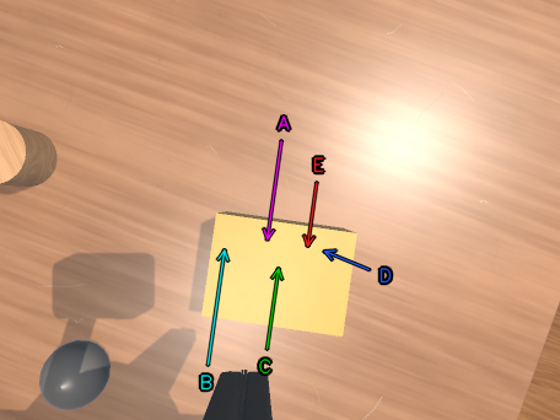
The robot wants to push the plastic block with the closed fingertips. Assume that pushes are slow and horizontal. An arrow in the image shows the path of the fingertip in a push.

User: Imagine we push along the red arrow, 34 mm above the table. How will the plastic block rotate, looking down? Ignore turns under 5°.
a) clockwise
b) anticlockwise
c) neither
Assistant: a

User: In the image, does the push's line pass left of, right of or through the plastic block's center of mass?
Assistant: Right of it

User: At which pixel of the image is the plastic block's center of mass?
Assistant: (279, 267)

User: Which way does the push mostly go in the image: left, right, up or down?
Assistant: down
